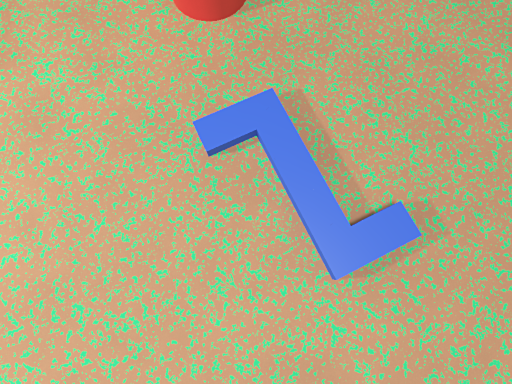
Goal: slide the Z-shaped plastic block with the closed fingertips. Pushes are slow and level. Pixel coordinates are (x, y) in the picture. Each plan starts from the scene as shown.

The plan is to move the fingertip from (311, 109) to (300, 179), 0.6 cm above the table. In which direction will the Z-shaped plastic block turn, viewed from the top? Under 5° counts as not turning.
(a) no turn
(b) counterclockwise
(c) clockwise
b

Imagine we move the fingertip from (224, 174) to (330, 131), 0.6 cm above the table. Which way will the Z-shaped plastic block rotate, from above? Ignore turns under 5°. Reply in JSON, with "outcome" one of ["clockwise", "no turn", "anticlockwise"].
{"outcome": "clockwise"}

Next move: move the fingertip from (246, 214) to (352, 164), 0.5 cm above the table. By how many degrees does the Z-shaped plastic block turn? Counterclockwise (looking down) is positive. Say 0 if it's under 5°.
25

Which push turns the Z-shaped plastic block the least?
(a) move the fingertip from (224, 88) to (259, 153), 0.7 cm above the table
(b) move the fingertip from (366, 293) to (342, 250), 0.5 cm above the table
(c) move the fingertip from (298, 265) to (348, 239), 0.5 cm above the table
(b)

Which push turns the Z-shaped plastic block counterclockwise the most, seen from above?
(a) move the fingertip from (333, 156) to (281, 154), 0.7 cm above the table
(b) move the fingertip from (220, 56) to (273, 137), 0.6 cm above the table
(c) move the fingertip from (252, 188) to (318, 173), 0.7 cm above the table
(a)

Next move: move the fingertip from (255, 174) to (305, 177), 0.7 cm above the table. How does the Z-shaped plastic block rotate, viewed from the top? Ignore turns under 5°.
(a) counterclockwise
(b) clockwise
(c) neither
c

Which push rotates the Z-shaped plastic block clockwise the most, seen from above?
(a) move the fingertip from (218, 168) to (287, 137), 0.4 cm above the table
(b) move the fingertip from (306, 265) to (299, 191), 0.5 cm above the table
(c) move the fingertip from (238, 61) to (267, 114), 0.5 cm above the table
(a)

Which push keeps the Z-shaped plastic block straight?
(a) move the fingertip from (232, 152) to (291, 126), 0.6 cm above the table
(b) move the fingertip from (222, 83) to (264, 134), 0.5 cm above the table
(b)
